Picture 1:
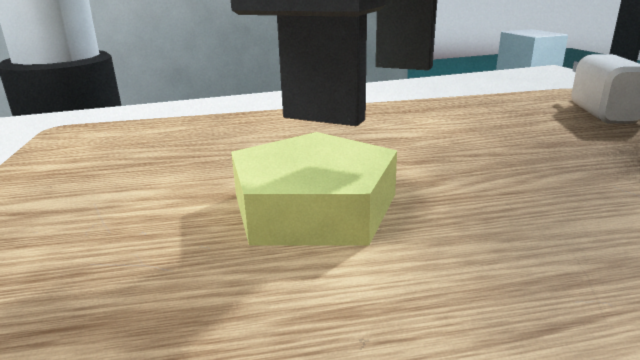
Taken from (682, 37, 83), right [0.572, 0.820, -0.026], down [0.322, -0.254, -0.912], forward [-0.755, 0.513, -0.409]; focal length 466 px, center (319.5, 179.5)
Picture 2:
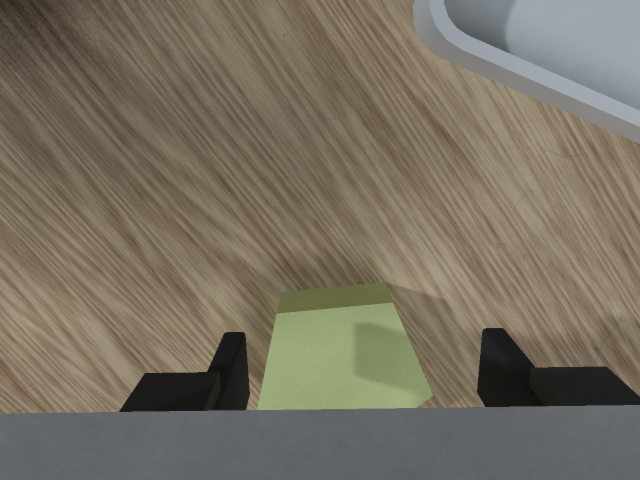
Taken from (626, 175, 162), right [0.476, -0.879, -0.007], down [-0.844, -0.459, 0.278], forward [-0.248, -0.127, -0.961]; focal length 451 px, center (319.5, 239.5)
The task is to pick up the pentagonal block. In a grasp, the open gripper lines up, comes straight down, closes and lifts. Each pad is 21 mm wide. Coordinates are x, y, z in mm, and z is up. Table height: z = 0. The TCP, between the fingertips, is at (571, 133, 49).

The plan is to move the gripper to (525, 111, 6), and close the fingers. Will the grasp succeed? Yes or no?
No
